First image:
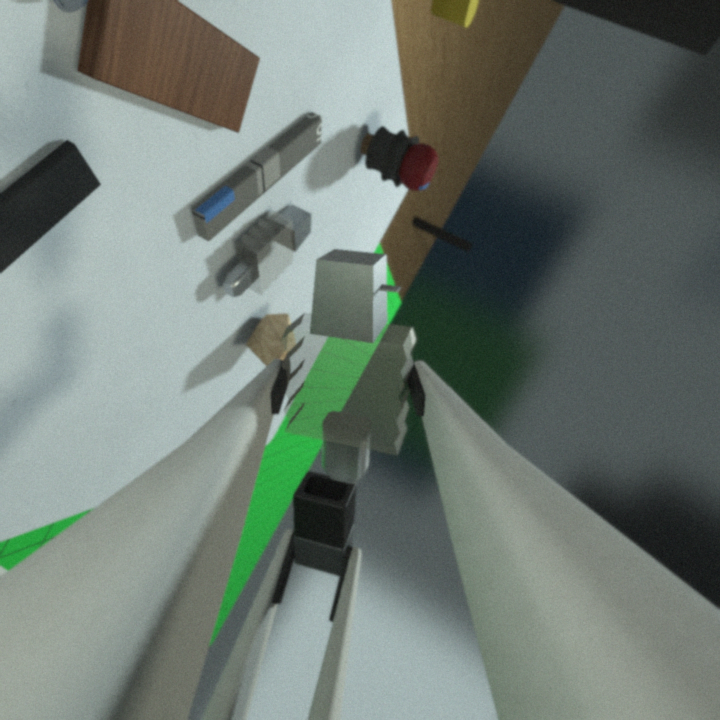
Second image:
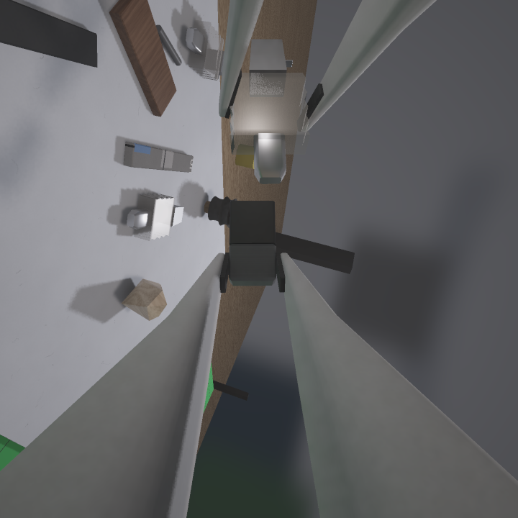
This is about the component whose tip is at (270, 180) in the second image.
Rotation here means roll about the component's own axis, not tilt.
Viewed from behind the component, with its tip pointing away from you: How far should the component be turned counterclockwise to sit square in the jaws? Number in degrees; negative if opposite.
17
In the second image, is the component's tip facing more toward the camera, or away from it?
toward
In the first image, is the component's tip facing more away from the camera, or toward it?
away
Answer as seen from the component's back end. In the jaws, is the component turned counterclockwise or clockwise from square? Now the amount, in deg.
17 deg clockwise
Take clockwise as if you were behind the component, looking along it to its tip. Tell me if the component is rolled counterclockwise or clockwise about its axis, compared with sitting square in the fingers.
clockwise
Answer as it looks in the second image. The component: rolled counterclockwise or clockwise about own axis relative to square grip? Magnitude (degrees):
17 deg counterclockwise
